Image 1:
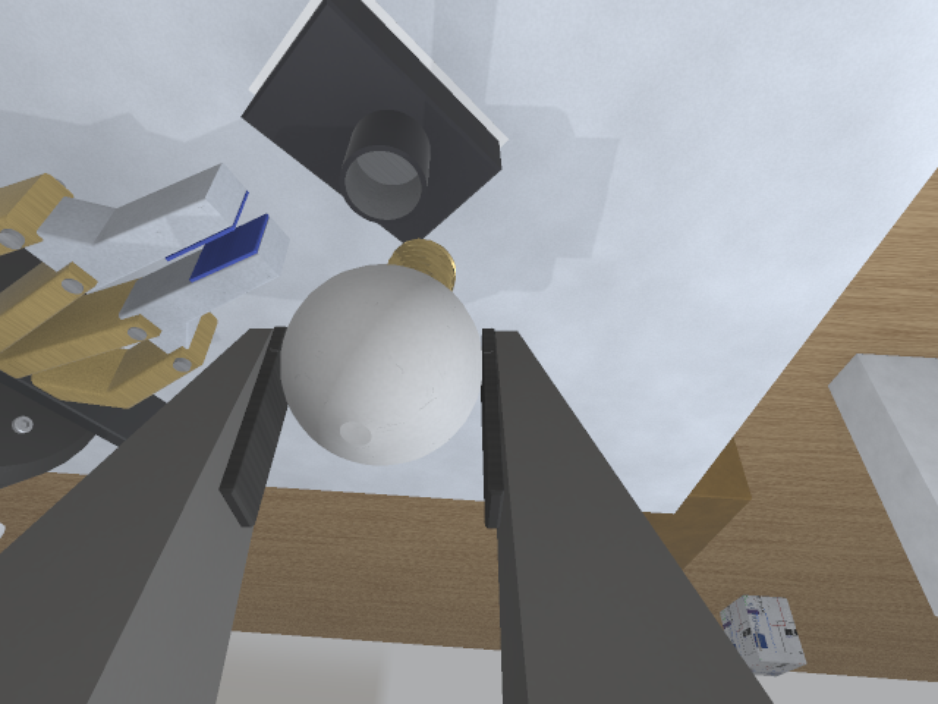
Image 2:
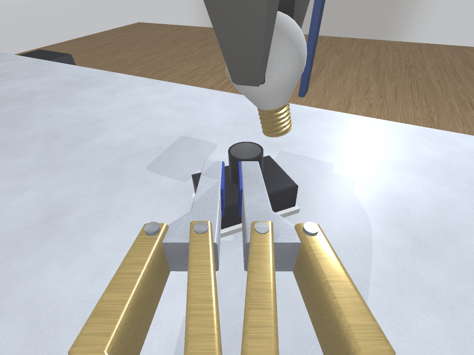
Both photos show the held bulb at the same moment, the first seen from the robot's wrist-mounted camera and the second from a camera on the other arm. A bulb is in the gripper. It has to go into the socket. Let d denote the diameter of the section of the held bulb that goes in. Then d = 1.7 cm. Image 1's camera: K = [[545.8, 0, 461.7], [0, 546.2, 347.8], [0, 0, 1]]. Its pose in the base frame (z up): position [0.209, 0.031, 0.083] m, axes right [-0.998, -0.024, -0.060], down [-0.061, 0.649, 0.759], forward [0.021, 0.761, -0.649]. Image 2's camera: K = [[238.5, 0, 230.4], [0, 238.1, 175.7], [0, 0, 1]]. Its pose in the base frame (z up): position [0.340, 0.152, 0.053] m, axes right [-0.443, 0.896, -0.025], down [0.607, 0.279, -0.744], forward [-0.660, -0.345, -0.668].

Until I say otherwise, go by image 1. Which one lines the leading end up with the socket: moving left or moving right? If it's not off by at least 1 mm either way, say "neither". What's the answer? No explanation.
left
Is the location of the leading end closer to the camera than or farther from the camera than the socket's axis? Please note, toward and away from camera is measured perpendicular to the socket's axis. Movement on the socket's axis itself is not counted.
farther
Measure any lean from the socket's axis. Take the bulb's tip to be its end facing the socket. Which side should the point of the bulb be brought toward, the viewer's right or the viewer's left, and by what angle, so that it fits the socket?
The viewer's left, 10°
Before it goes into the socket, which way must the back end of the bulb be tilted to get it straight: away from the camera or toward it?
The back end must be tilted 8° away from the camera.
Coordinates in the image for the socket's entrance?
(383, 187)
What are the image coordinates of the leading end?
(423, 268)
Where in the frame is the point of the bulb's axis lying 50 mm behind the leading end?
(368, 403)
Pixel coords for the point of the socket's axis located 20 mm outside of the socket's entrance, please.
(374, 235)
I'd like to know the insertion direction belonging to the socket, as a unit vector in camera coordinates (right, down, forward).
[0.00, -0.72, 0.69]
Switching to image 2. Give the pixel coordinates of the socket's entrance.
(245, 150)
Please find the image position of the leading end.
(277, 129)
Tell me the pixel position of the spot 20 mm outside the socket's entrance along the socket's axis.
(245, 118)
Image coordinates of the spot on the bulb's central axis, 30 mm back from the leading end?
(268, 77)
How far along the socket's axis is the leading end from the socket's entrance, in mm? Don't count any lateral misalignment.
11.5 mm
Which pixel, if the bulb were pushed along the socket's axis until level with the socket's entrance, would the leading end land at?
(275, 147)
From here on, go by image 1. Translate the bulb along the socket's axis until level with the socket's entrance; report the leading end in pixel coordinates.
(425, 241)
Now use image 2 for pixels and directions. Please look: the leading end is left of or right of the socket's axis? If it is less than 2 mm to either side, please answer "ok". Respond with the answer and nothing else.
right
